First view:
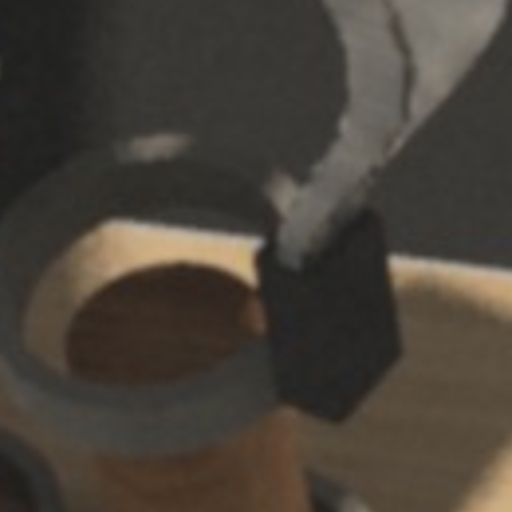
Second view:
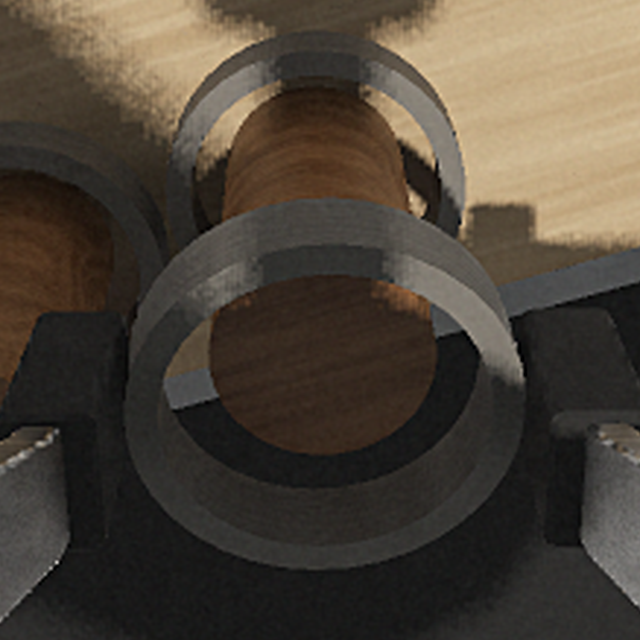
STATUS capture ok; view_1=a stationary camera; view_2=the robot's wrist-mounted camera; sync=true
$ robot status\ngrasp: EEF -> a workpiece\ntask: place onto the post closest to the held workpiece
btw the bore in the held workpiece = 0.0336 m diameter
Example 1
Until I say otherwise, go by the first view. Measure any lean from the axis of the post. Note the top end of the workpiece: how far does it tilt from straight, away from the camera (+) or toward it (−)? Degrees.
-5°

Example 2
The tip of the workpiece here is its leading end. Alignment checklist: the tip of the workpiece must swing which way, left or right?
left
